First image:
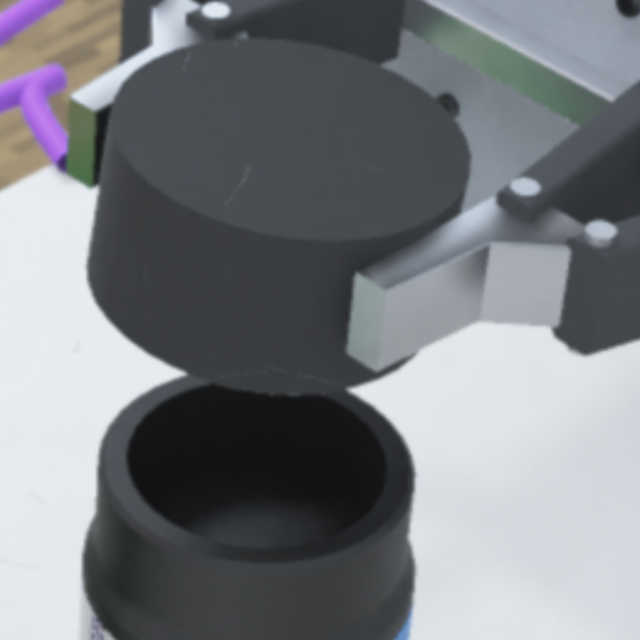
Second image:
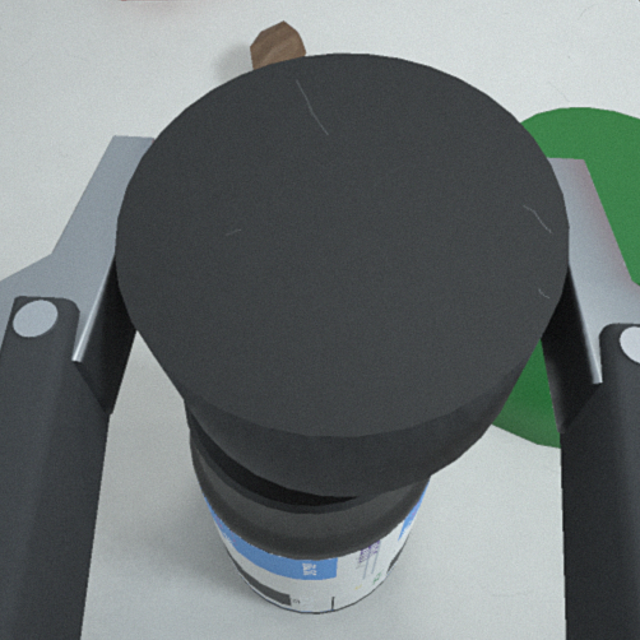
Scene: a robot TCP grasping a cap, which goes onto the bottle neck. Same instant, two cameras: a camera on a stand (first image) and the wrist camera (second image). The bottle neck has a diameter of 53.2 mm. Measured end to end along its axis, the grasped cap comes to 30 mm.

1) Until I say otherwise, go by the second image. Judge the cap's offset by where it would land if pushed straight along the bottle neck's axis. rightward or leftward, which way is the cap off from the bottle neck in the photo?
rightward
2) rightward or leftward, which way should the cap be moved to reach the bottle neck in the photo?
leftward
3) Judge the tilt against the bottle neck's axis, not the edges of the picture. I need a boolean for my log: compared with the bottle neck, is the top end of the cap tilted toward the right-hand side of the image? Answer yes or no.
no
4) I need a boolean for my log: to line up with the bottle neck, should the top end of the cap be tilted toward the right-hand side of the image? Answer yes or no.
yes
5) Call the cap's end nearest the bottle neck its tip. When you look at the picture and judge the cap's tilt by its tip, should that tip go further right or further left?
The tip should go further left.
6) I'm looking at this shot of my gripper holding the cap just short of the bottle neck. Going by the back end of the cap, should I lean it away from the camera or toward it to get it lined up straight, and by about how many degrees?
Away from the camera, 5°
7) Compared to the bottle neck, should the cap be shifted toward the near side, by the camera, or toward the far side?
Toward the far side, 4 mm.
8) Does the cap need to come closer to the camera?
No.
